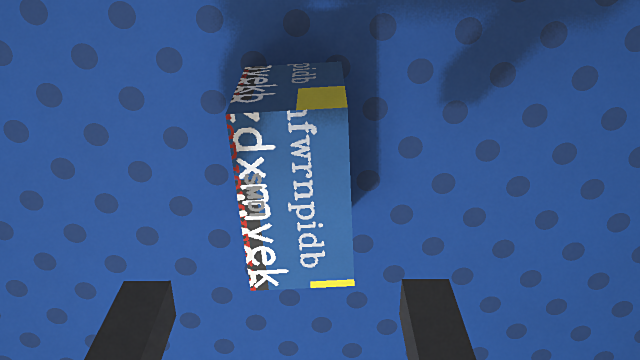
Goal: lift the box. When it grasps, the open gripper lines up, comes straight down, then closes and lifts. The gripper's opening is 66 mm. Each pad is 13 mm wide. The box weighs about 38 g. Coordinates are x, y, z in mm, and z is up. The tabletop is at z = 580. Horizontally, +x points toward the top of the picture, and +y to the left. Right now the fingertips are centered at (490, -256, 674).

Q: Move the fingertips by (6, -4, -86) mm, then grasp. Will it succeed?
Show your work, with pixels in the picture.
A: Open fingertips: (229, 155) and (385, 154)
Their height above the table: 7 mm
Way in: clear.
The fingers overlap it by 48 mm from their tips.
Width at the pads: 39 mm
Once gripped, the pads press on it head-on.
Weight: about 38 g
Center of mass: (297, 172), 2 mm horizontally from the middle of where it's gripped
The pads can hold that.
Answer: Yes.

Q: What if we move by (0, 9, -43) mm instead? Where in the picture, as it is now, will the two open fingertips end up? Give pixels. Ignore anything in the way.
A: (175, 221) and (359, 220)

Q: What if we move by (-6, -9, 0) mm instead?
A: (208, 314) and (430, 312)

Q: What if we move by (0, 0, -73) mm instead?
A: (215, 183) and (376, 181)

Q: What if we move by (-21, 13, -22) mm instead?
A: (157, 306) and (349, 305)

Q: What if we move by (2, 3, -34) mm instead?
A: (187, 230) and (379, 229)

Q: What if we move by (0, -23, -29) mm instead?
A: (260, 243) and (456, 242)
